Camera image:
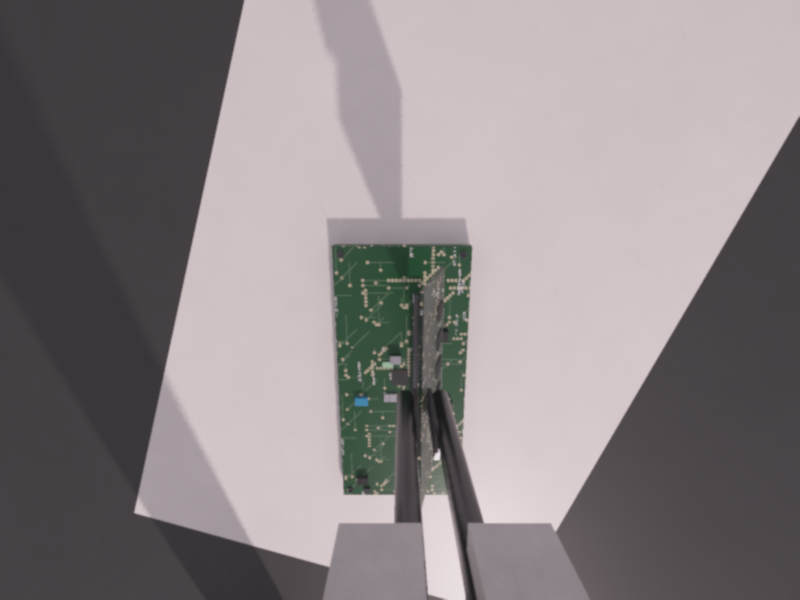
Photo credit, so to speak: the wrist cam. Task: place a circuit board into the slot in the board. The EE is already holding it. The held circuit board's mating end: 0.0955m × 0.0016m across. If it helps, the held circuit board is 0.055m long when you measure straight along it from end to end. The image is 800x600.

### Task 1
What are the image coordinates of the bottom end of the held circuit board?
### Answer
(440,356)
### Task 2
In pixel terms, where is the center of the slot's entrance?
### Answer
(418,371)
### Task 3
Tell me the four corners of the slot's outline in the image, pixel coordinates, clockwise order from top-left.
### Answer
(416,299), (423,299), (420,437), (415,437)
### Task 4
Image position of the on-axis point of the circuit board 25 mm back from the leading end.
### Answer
(432,378)
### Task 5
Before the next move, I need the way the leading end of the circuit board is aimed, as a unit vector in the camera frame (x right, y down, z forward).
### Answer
[0.25, -0.26, 0.93]
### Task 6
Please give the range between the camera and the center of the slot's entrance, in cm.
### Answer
24.3 cm
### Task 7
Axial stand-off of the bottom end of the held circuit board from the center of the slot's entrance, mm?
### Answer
39.2 mm
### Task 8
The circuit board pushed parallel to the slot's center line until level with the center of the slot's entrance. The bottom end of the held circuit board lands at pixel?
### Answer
(434,330)
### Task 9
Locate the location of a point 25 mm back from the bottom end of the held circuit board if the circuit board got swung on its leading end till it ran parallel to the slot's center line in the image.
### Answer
(446,378)
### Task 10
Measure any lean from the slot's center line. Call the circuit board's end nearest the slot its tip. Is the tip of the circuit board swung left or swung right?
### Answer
It's swung right.
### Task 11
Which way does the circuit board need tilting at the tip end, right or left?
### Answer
Left
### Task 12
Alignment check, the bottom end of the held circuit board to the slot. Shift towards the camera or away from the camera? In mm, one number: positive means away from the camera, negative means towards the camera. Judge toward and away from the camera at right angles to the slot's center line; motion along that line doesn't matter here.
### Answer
25.8
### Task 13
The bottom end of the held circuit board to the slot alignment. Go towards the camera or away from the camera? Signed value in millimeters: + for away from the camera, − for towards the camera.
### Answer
25.8
